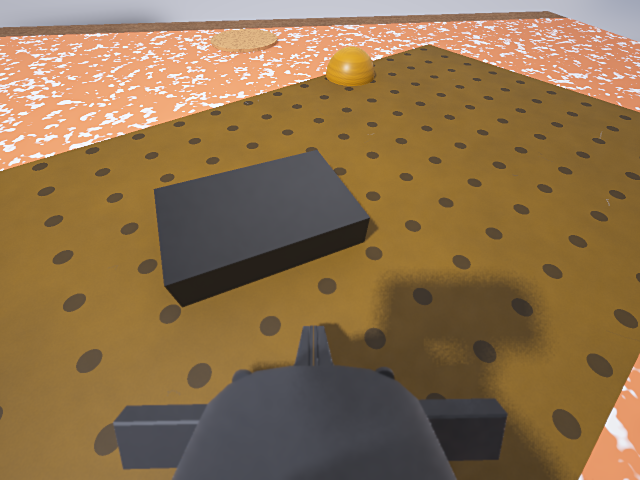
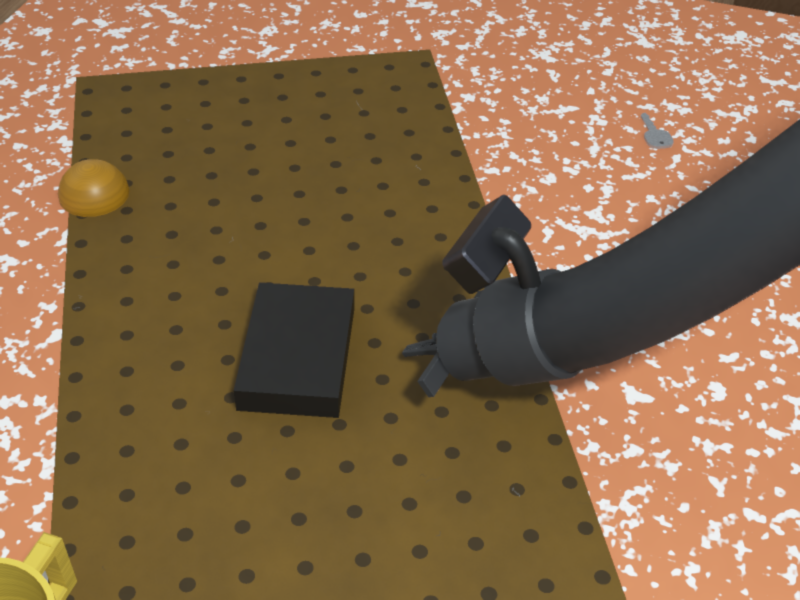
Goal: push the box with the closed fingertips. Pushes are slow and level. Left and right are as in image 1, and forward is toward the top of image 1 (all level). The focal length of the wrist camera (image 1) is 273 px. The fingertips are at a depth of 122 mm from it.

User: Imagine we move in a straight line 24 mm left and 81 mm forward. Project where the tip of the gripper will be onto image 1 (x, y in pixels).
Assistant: [277, 203]

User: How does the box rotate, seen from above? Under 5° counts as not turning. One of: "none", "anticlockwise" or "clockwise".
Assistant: anticlockwise
